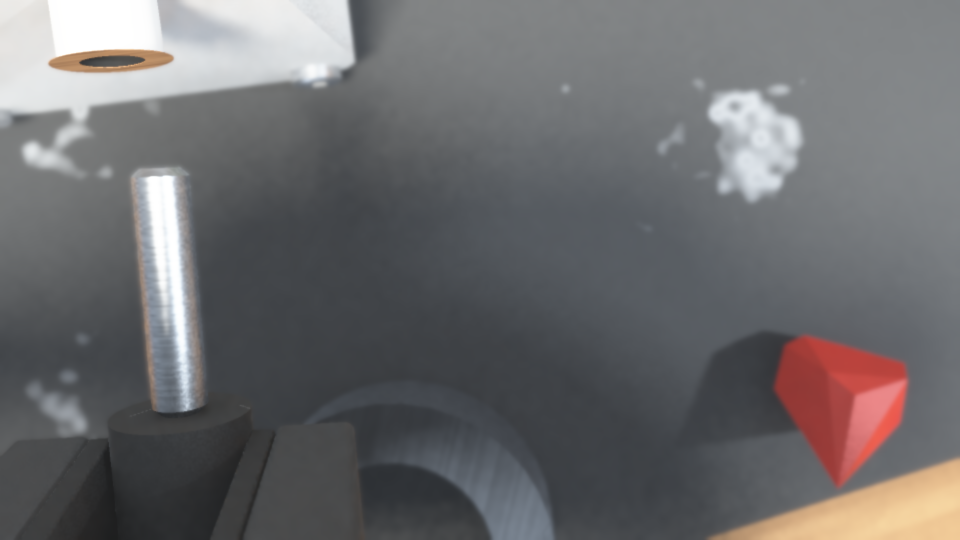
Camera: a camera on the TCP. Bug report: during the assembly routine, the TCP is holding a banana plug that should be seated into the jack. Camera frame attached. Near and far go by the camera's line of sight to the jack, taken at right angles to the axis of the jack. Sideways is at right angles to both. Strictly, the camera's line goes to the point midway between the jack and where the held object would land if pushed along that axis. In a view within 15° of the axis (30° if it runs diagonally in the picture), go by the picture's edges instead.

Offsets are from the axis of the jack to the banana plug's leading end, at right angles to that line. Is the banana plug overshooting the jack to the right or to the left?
right
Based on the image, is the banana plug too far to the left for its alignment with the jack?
No
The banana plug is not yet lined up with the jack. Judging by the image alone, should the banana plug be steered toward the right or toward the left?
Toward the left
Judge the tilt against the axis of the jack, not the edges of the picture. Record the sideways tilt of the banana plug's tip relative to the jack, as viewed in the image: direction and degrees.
Right, 3°
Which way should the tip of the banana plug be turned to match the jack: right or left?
Left
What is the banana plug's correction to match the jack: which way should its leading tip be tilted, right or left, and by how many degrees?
Left, 3 degrees
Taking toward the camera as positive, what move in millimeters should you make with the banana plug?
-3.2 mm
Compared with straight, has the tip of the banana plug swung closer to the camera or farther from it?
closer
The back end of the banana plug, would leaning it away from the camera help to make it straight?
No
